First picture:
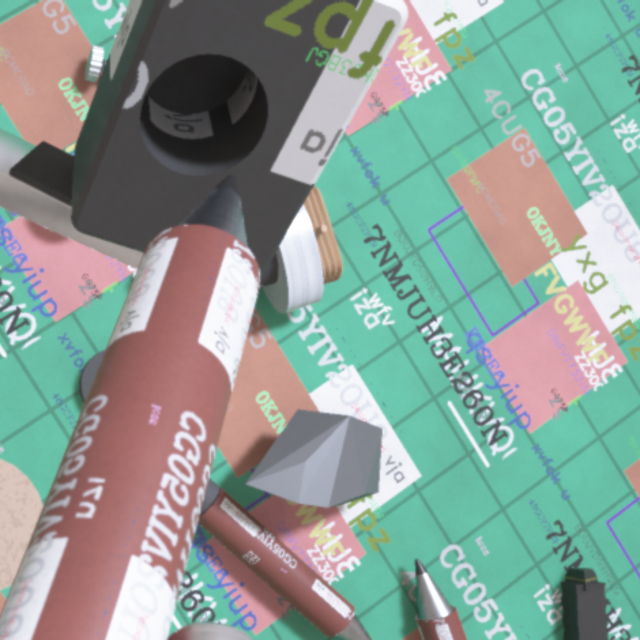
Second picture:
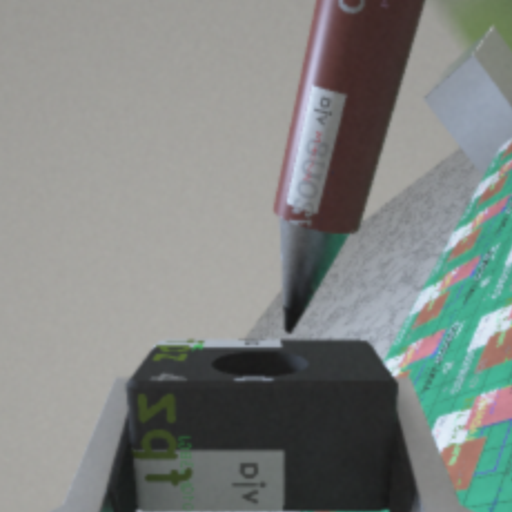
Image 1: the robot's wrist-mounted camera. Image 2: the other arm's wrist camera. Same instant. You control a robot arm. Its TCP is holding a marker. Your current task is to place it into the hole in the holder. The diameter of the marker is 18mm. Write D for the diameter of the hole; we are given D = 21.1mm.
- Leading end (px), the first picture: (231, 179)
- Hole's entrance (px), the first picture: (203, 117)
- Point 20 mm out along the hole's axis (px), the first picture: (214, 173)
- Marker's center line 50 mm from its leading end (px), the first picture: (162, 387)
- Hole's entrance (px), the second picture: (260, 363)
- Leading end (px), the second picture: (288, 331)
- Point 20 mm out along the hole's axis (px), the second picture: (259, 269)
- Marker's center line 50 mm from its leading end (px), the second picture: (349, 83)
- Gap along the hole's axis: 5 mm
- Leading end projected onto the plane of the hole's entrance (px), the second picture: (287, 354)
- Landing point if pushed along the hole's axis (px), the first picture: (227, 164)

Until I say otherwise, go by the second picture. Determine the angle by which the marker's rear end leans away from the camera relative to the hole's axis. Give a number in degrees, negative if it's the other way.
-12.3

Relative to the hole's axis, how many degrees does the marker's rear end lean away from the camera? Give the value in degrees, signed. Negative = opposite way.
-12.3

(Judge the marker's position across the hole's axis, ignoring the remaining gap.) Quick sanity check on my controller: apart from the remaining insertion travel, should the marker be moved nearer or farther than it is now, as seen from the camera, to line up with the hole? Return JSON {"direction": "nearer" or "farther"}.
{"direction": "nearer"}

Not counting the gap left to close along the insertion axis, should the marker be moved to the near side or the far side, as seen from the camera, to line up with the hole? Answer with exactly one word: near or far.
near

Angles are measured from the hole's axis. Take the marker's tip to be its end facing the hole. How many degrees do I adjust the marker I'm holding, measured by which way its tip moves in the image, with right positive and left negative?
11.9°

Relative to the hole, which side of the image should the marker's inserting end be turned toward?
Right

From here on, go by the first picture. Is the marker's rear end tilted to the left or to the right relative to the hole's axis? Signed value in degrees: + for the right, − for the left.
-16.9

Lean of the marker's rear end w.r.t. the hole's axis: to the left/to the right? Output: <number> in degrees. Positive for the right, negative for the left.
-16.9

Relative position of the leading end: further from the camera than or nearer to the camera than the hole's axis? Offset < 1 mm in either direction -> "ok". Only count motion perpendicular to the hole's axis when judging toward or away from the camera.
Further

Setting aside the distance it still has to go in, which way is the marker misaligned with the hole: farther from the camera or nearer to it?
Farther
